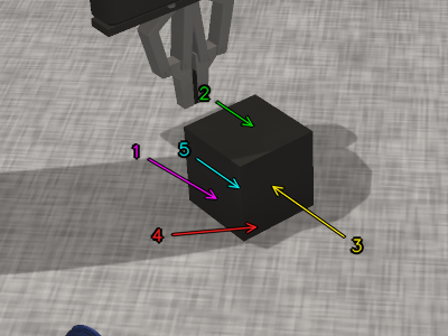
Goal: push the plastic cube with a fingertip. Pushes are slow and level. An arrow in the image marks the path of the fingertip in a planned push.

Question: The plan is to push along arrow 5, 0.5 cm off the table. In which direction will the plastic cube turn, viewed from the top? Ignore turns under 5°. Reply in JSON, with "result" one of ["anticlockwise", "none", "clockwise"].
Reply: {"result": "none"}
